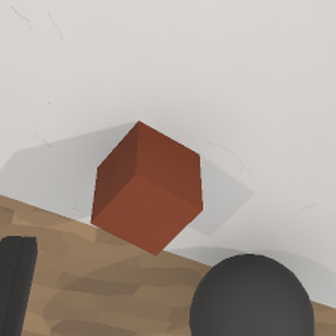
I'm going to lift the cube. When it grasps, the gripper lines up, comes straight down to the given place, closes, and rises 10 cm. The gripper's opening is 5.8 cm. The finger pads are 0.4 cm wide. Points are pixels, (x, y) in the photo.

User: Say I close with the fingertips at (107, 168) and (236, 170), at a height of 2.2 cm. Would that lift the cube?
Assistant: No.
